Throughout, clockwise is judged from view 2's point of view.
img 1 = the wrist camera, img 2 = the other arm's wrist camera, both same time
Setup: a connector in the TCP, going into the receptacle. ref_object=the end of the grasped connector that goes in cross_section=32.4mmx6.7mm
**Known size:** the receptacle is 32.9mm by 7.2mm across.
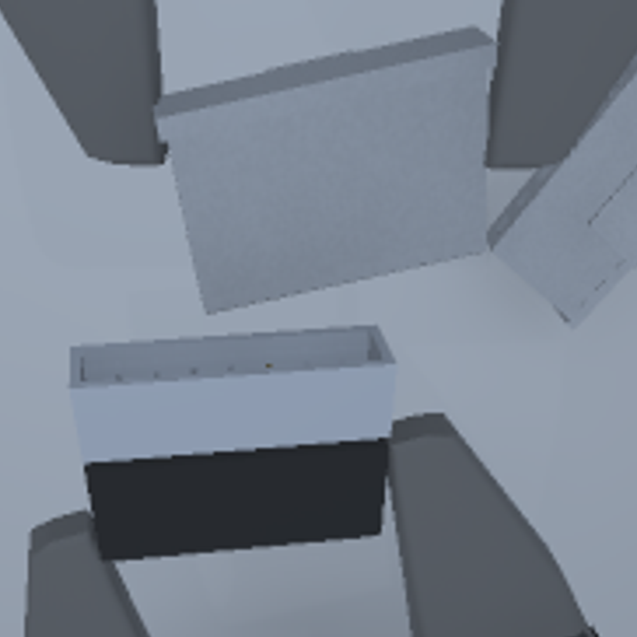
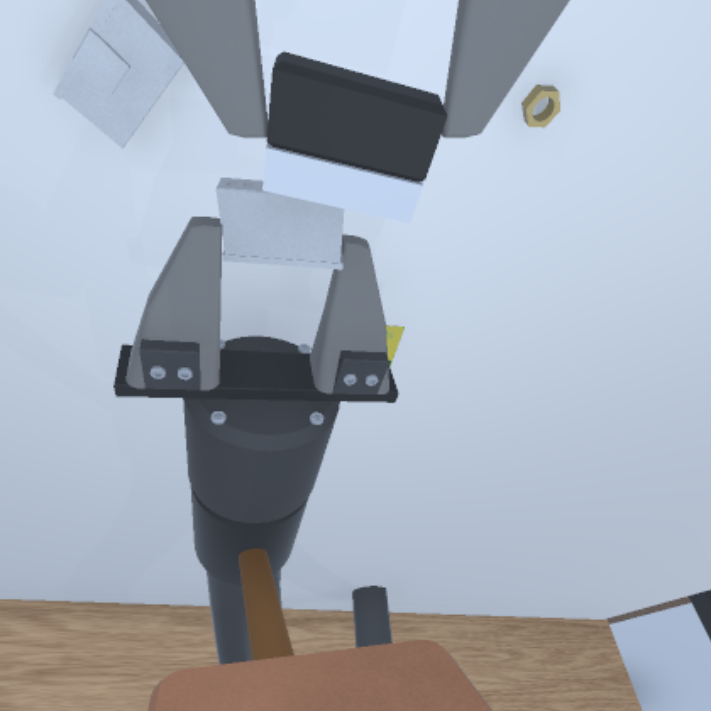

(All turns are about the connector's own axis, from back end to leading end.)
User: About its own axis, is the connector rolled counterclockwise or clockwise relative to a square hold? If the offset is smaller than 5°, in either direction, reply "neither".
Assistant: clockwise
